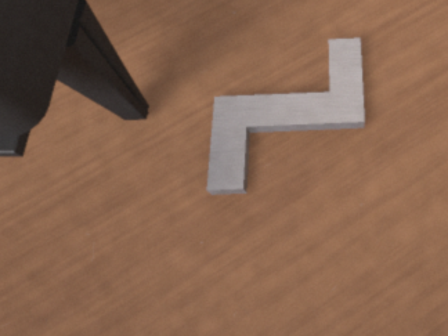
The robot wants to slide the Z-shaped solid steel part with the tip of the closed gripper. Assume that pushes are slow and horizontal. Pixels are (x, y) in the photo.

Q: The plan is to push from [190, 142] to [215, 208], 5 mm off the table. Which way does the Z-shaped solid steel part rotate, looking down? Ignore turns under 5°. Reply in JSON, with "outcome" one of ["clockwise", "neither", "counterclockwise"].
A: {"outcome": "counterclockwise"}
